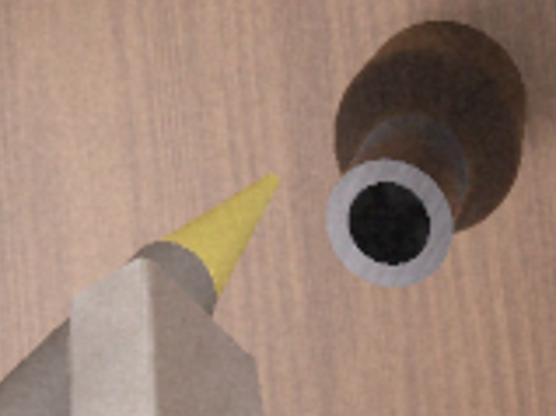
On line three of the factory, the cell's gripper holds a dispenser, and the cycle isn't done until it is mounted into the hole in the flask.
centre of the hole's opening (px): (388, 223)
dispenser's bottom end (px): (272, 180)
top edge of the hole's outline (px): (388, 181)
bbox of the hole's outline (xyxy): [348, 181, 430, 265]
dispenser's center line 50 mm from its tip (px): (111, 352)
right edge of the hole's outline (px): (430, 226)
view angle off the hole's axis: 16°
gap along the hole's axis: 10.2 mm
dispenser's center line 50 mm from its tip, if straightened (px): (172, 295)
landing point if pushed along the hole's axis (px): (286, 163)
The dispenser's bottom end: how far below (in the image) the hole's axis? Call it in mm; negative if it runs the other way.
-7.4
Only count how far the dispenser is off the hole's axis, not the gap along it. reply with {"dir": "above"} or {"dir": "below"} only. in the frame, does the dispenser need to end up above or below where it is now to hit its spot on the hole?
{"dir": "below"}
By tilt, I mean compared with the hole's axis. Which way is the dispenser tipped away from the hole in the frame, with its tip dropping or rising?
rising
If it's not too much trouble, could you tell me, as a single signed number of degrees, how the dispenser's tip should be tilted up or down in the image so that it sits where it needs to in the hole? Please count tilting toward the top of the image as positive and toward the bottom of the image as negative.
-8°
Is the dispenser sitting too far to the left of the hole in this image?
Yes
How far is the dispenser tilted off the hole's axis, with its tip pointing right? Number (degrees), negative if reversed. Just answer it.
8
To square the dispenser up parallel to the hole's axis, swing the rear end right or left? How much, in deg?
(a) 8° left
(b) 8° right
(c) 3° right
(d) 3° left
b
